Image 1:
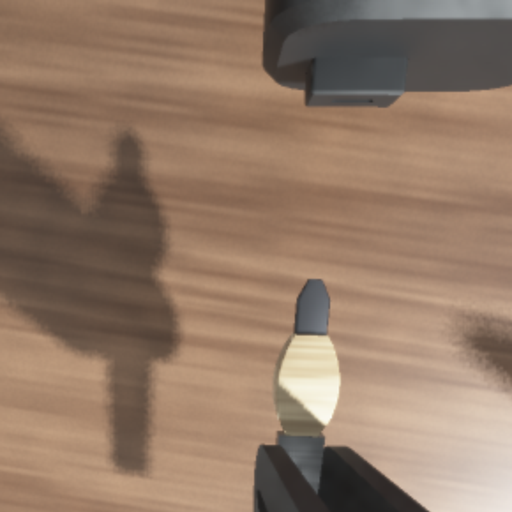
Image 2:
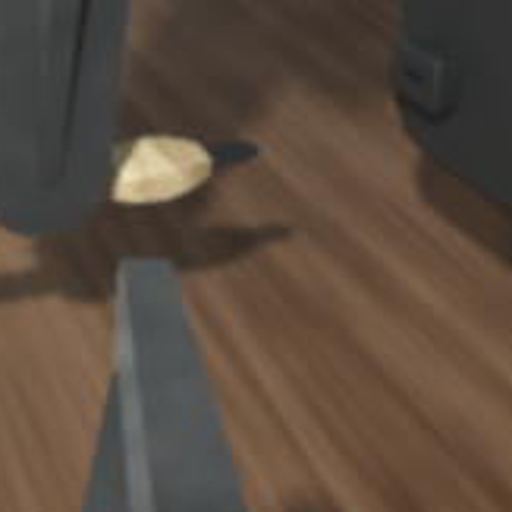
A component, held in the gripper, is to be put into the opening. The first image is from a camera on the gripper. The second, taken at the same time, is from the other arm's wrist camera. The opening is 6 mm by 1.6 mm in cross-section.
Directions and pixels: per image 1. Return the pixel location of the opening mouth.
(352, 101)

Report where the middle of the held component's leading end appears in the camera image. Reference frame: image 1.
(315, 279)

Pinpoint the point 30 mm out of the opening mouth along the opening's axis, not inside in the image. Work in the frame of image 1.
(335, 313)

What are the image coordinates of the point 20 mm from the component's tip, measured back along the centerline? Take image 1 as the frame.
(304, 397)

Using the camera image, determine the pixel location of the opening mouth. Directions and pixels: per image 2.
(412, 75)

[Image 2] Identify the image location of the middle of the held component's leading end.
(257, 147)

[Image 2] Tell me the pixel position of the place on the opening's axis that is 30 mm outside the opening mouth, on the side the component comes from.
(237, 105)

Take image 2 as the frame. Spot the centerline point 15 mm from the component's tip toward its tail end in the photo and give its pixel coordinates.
(166, 165)

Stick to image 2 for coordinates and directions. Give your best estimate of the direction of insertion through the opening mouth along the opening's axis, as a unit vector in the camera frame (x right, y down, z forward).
[0.93, -0.17, 0.34]

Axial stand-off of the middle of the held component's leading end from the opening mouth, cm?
2.51 cm

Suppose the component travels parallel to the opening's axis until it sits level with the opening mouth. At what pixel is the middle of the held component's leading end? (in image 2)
(399, 121)

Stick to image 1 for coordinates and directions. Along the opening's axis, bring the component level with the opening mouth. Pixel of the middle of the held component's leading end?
(327, 113)

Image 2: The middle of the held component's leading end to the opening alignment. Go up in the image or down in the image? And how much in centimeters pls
0.66 cm up

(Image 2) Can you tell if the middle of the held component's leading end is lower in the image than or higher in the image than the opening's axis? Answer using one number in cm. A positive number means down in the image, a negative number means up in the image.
+0.66

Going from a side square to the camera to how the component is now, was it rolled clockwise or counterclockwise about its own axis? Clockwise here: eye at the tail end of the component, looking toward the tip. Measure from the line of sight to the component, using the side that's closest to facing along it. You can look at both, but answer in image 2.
clockwise

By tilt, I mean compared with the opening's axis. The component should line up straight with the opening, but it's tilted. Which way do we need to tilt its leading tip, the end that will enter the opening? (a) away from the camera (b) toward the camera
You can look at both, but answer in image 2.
a

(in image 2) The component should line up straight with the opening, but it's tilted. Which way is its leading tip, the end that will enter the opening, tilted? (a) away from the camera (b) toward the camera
b

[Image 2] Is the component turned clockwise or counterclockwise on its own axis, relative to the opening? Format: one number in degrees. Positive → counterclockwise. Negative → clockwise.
-4

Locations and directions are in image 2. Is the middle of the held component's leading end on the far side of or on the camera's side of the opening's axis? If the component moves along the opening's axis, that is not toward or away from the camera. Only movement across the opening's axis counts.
far side

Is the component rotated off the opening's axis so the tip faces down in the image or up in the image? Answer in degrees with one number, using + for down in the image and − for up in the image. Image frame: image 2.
-1
